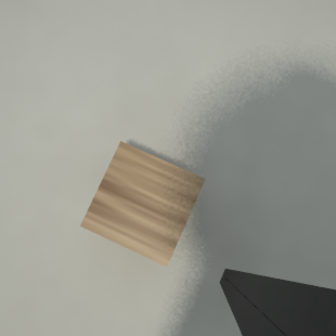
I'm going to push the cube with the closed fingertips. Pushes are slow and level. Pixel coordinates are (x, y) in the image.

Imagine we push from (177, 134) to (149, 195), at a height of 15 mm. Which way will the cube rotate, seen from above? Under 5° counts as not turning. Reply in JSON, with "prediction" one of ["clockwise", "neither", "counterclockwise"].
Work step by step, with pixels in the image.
In the image, it goes mostly down.
The center of mass is at (144, 204).
The push's line passes through the center of mass.
Pushing down, through the center of mass, slides it with almost no turn.
Answer: {"prediction": "neither"}
